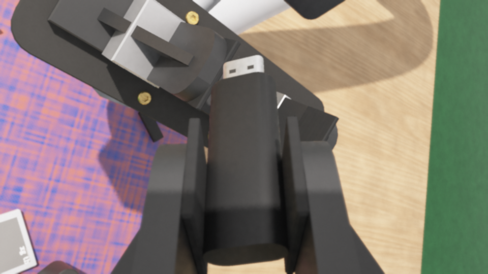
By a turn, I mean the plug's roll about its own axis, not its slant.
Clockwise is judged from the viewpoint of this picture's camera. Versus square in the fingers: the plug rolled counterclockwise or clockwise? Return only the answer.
Counterclockwise
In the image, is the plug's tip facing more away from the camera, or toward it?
Away
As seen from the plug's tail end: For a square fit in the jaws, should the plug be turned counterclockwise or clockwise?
Clockwise
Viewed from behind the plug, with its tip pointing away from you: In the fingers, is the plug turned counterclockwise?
Yes
